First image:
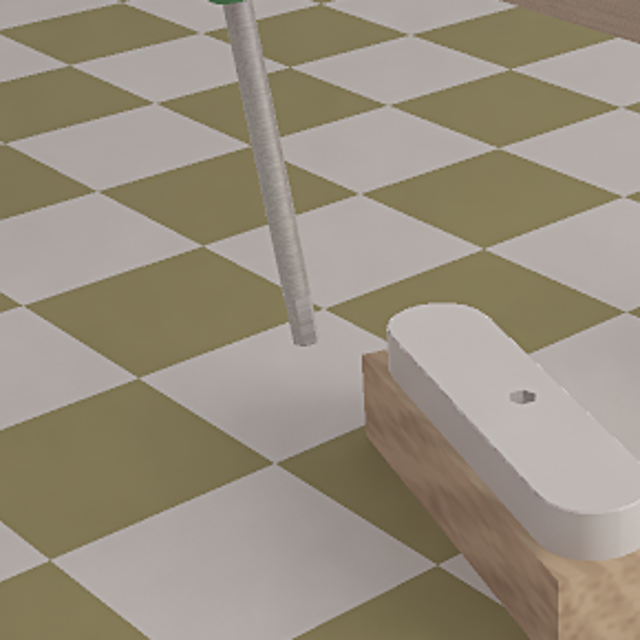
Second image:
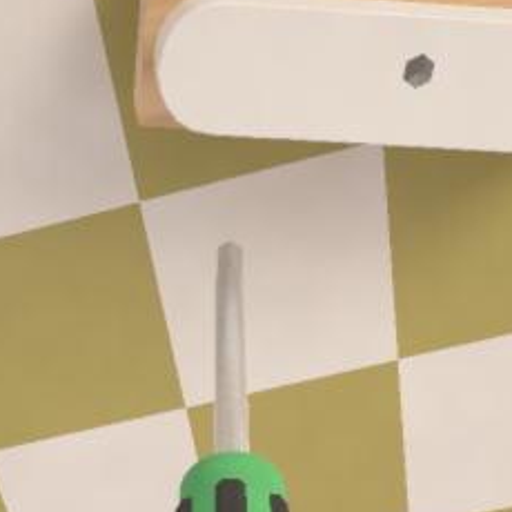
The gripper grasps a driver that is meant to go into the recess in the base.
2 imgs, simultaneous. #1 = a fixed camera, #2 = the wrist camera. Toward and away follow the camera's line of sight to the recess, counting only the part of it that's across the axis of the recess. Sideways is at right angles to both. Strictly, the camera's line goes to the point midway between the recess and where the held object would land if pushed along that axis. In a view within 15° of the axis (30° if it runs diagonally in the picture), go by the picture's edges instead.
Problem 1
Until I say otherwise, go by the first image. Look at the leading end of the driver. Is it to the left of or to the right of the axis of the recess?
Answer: Left

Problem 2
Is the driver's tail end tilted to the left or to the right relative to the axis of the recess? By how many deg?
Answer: 7° left

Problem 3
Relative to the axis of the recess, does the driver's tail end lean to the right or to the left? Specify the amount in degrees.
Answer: 7° left

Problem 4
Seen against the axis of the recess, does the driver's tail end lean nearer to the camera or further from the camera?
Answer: Further

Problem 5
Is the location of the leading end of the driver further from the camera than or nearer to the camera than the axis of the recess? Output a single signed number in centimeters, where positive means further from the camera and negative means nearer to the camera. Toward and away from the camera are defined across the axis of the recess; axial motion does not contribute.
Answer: 1.64

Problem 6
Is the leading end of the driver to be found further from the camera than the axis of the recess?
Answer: Yes

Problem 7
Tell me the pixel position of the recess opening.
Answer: (522, 397)

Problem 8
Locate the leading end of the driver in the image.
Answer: (306, 341)

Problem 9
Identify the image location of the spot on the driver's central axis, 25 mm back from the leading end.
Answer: (282, 222)

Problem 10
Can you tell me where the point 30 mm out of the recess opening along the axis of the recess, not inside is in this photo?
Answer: (520, 252)

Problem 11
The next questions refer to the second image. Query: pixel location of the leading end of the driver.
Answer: (229, 252)

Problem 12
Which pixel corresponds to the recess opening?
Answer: (418, 71)

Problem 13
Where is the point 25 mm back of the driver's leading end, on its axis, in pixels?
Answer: (230, 322)

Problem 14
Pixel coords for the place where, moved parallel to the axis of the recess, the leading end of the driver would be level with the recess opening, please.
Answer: (226, 241)

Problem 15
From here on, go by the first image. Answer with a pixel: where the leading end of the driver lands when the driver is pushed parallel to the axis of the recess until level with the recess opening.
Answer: (308, 366)
